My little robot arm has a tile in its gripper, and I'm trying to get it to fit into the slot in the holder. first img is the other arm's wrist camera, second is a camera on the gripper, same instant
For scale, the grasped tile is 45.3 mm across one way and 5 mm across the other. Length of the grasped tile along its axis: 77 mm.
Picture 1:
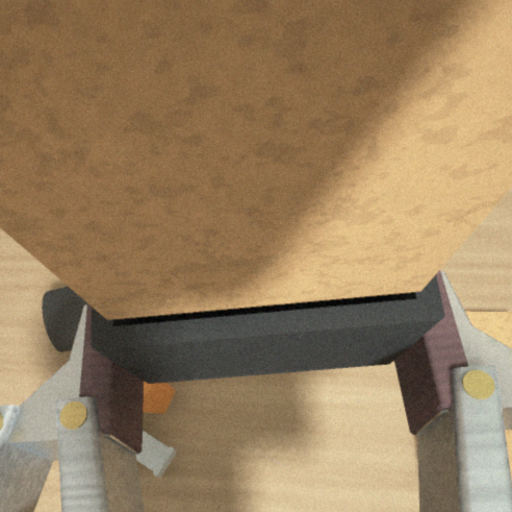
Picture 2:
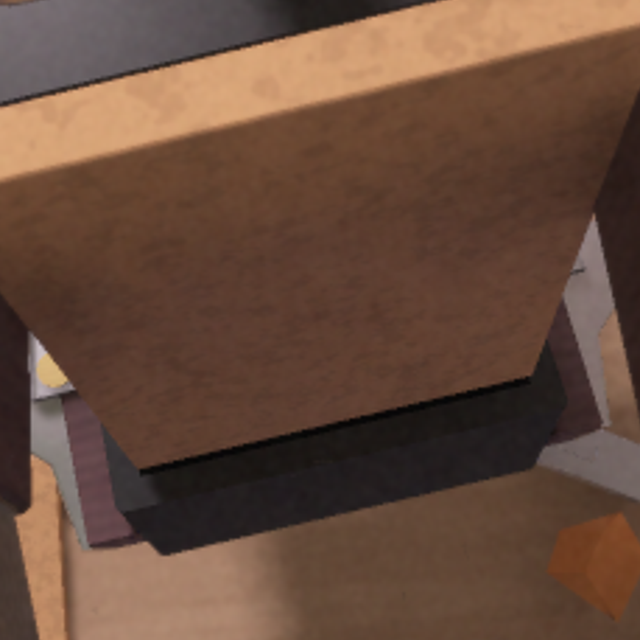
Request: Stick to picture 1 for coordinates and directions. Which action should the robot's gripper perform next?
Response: It's lined up and straight, so push it straight in.

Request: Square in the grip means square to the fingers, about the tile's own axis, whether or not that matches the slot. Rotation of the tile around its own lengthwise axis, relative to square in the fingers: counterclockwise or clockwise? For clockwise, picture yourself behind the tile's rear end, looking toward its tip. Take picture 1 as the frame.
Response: counterclockwise
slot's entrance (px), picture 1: (259, 296)
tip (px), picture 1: (258, 290)
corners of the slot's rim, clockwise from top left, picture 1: (113, 293), (410, 265), (416, 299), (112, 326)
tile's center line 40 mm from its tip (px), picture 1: (243, 98)
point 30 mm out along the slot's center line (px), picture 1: (249, 193)
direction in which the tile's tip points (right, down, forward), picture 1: [0.11, 0.31, 0.94]
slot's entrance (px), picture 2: (329, 407)
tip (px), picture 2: (328, 401)
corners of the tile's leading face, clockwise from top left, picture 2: (129, 426), (517, 333), (531, 375), (137, 469)
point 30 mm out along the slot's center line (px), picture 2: (320, 328)
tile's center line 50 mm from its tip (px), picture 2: (307, 239)
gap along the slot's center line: 3 mm
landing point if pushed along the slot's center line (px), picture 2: (329, 407)
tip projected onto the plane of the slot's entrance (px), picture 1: (259, 296)
